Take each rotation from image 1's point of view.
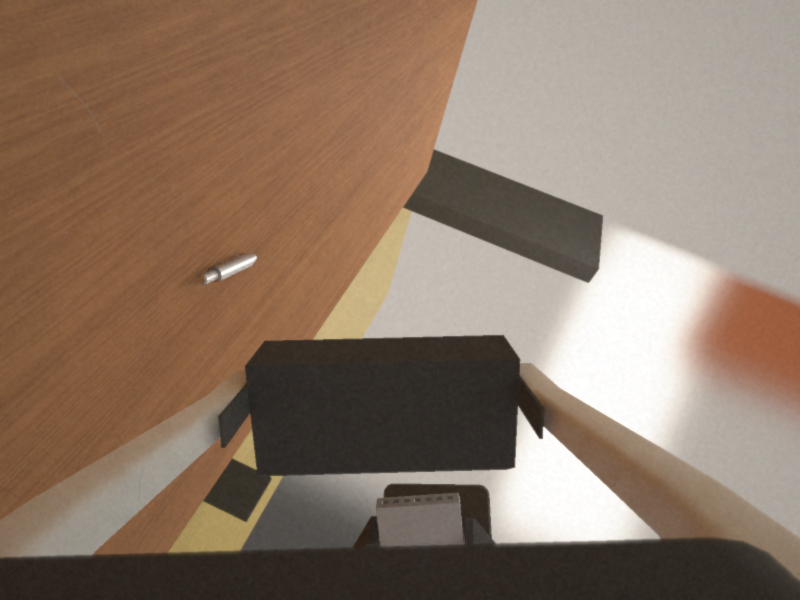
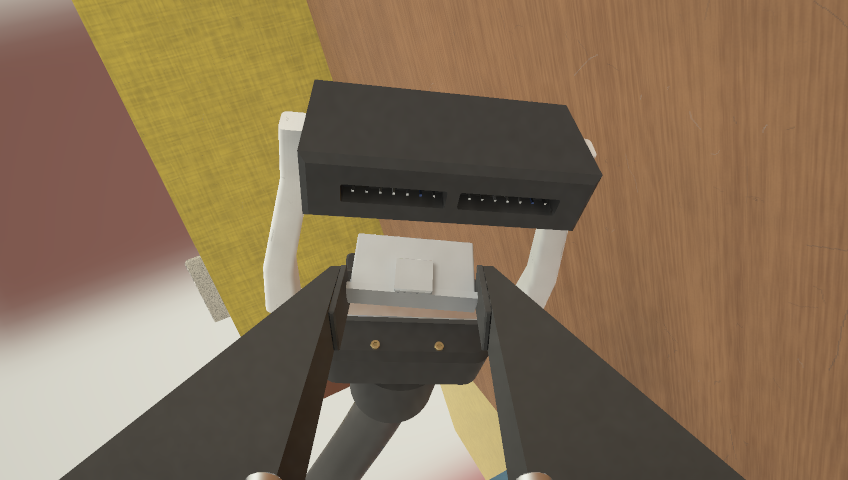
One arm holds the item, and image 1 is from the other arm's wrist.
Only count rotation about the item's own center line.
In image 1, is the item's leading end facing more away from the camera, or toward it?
Toward
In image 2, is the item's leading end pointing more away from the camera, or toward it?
Away
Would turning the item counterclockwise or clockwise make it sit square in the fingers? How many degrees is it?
Clockwise, 5 deg
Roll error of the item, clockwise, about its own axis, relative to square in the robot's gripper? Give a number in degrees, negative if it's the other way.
-5
